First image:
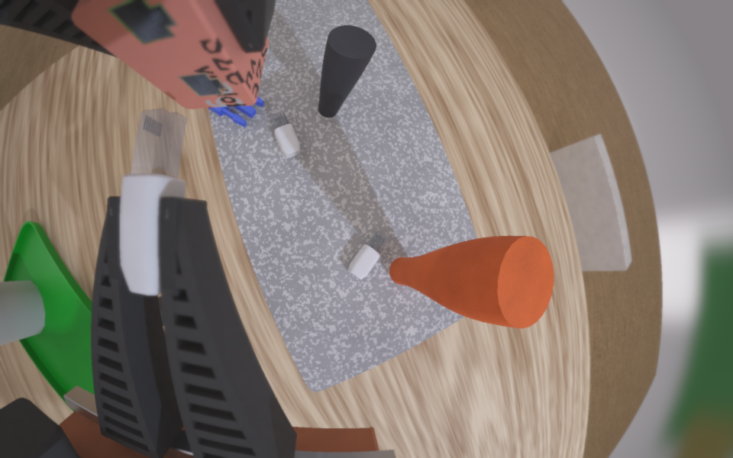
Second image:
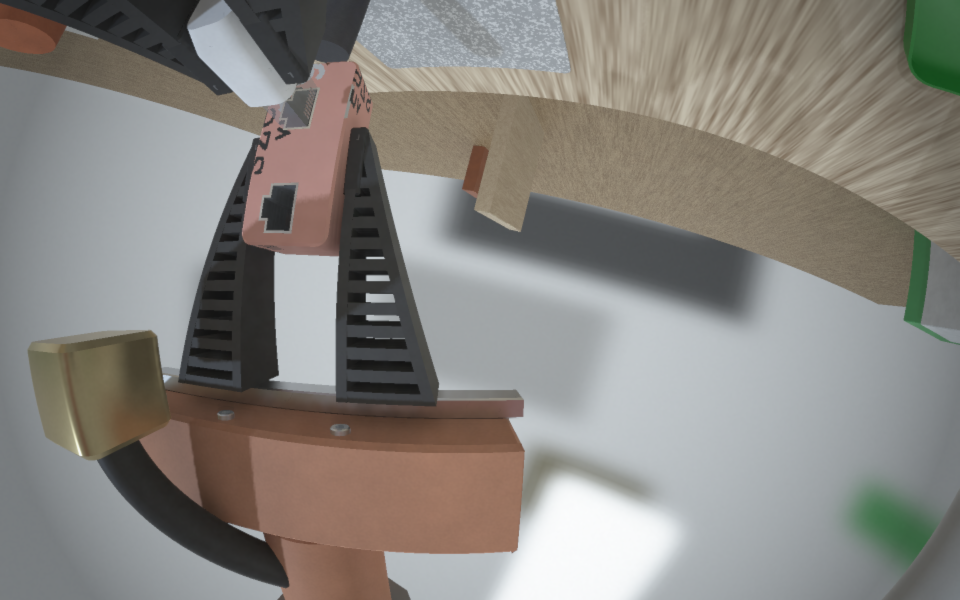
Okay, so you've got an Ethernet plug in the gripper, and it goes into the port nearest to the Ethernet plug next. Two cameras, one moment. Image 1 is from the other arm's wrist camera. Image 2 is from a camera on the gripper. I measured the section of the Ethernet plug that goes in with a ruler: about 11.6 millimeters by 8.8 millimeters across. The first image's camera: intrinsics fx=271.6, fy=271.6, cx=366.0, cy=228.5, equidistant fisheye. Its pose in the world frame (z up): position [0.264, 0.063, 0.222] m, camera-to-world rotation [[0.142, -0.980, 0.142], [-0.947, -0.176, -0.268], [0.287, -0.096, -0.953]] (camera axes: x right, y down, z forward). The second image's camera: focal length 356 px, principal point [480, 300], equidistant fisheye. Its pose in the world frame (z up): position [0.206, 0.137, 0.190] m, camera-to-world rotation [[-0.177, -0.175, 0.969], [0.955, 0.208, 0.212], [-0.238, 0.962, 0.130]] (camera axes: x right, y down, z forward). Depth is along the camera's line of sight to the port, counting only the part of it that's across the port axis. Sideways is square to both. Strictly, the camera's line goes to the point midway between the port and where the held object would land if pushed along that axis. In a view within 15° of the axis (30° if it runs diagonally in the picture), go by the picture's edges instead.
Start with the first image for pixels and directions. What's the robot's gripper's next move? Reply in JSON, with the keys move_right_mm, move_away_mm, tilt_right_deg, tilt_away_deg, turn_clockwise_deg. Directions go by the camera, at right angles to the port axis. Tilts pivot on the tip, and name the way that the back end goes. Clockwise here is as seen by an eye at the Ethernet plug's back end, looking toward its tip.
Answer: {"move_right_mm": 8.1, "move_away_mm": 1.9, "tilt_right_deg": 0, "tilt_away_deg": 0, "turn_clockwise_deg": 0}
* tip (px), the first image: [164, 116]
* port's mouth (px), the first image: [202, 85]
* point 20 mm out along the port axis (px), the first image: [188, 158]
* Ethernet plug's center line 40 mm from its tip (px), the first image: [154, 283]
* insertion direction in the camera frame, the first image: [0.06, -1.00, -0.04]
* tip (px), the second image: [300, 107]
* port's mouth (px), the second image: [301, 108]
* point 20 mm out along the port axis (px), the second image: [272, 70]
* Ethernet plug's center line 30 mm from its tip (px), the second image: [245, 34]
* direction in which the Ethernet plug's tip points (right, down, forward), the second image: [-0.08, 0.00, 1.00]
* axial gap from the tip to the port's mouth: 10.6 mm
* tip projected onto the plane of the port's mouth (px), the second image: [314, 126]
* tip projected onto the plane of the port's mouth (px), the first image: [174, 78]
